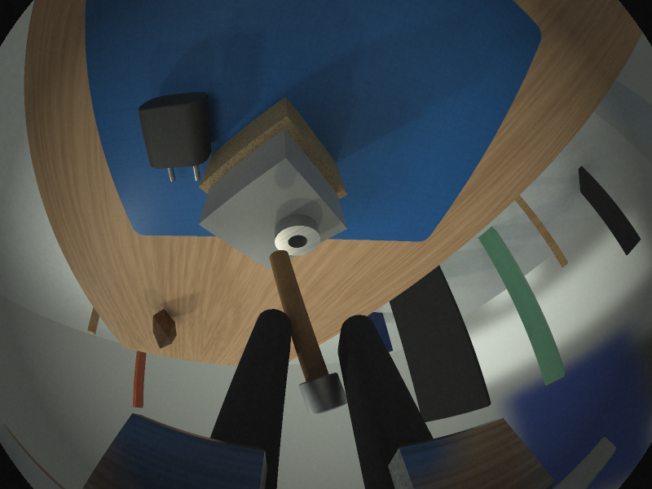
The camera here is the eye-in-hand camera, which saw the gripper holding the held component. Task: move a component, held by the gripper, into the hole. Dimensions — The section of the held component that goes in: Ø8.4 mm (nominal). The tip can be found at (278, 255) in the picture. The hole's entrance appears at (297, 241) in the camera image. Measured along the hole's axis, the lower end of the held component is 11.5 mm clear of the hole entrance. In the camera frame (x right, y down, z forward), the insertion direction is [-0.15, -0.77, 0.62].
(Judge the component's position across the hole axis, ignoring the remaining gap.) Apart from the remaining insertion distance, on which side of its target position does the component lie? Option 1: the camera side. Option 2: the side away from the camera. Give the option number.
1
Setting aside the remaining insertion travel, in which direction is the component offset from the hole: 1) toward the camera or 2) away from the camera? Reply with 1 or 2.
1
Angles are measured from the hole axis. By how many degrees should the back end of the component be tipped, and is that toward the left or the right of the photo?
11°, toward the left.
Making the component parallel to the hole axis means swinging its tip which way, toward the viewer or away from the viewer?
away
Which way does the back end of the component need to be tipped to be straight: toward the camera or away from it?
The back end needs to be tipped toward the camera.
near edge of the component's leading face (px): (278, 250)
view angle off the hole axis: 50 degrees
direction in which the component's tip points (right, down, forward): [-0.33, -0.79, 0.52]
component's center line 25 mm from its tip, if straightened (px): (281, 309)
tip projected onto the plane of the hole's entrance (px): (278, 235)
